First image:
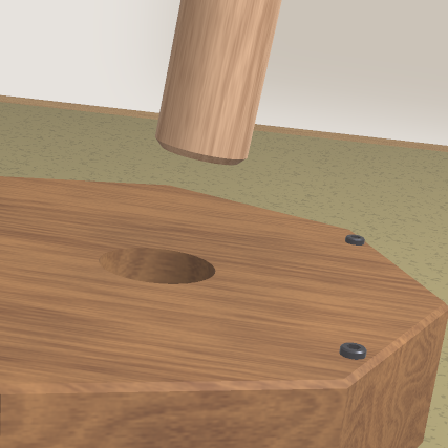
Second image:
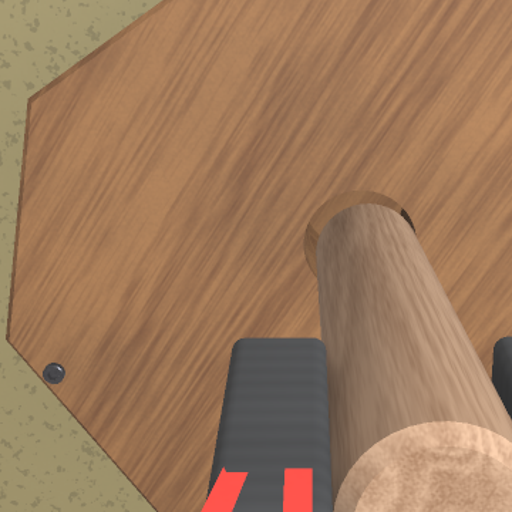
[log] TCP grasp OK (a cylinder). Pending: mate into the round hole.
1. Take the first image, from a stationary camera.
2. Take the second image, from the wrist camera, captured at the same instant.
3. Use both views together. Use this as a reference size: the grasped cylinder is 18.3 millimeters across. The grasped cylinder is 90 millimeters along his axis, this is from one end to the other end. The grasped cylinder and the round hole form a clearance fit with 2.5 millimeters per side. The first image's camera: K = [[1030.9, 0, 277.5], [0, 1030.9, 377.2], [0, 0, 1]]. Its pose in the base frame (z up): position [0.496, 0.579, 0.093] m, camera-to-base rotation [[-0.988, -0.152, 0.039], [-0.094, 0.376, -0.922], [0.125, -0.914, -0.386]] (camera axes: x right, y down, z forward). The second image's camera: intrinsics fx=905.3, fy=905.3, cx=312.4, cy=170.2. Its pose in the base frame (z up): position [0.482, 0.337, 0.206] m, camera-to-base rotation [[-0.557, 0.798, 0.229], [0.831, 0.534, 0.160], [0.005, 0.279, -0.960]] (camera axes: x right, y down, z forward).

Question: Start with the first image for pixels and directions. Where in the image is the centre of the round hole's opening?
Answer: [157, 265]

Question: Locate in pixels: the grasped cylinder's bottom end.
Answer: [200, 154]

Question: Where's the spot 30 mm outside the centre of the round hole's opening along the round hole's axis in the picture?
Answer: [170, 113]

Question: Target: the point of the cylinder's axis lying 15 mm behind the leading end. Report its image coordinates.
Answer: [215, 76]

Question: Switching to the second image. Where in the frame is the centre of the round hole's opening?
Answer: [360, 244]

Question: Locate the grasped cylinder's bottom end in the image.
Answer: [366, 251]

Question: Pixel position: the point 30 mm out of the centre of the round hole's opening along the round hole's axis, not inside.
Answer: [369, 305]

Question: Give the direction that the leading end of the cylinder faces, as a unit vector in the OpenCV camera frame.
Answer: [-0.01, -0.17, 0.99]

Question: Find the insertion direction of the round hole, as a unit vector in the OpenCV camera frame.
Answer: [-0.01, -0.28, 0.96]

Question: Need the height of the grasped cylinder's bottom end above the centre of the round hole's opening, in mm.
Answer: 22.3 mm

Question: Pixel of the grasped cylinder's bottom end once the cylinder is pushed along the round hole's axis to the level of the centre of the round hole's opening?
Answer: [359, 211]

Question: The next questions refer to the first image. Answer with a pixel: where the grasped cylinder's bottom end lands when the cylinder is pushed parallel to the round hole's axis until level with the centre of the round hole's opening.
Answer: [189, 263]

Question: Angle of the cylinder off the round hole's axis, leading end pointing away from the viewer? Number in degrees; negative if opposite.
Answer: -2

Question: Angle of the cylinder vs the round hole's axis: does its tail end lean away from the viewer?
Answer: Yes

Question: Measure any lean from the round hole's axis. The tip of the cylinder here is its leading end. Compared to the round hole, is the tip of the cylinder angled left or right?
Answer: Left.

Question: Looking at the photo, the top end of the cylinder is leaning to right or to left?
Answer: right

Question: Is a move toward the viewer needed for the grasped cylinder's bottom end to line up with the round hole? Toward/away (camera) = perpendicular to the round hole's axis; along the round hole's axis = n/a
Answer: Yes

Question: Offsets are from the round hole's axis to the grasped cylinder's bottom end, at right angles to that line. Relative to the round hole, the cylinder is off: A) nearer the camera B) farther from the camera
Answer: B
